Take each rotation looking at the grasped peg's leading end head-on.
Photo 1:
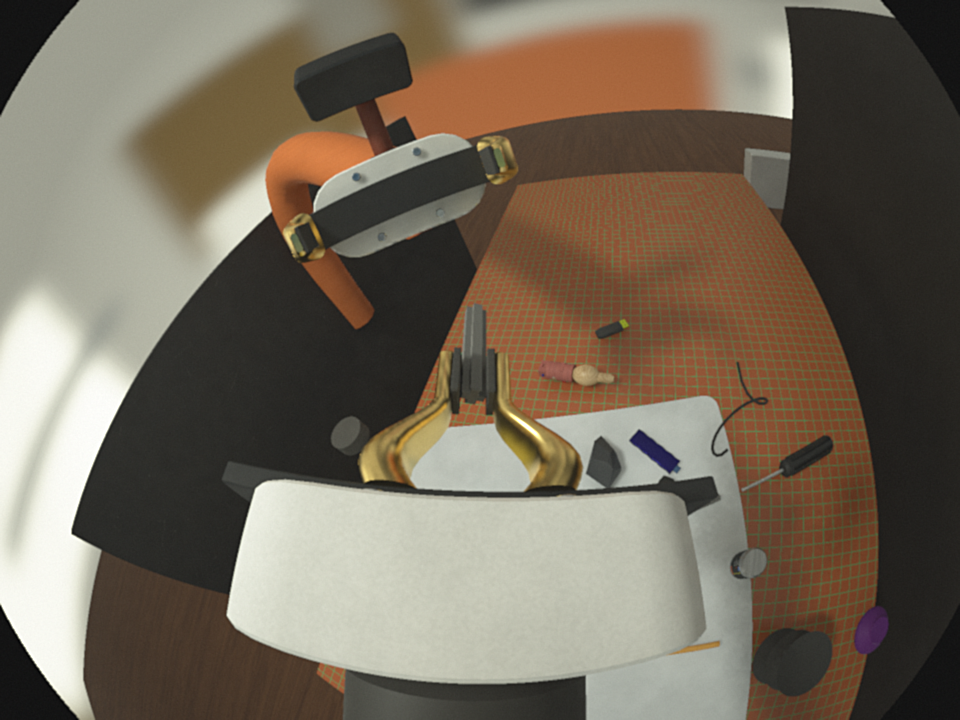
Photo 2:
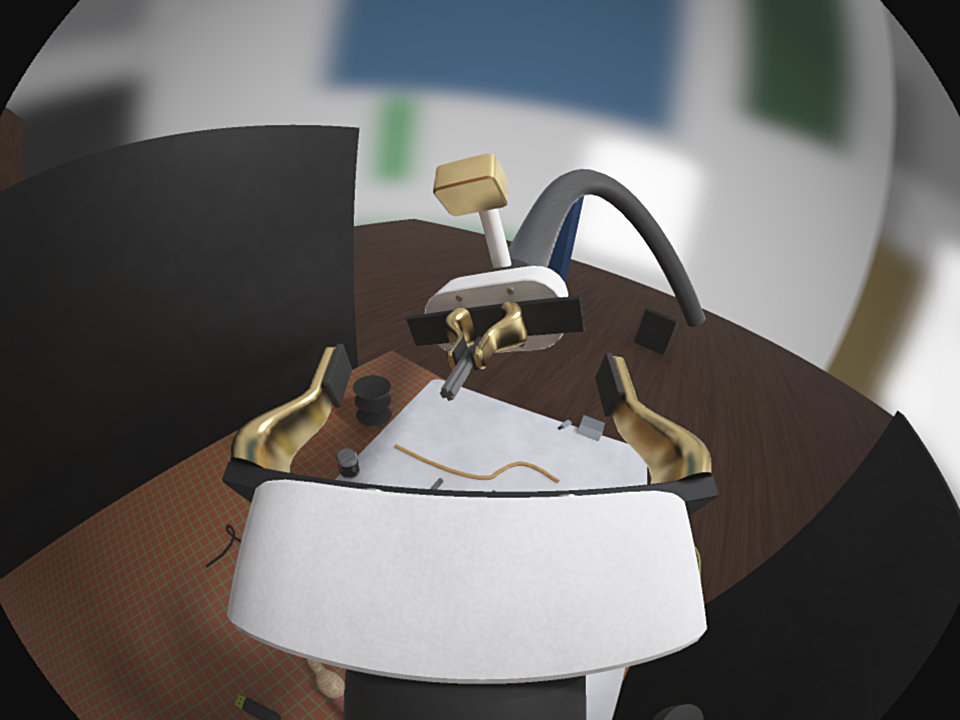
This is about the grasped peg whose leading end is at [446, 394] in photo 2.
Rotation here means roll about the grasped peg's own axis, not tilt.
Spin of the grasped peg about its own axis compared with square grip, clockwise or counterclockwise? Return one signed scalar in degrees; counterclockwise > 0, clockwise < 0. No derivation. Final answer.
+14
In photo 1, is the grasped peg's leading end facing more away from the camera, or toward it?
Away
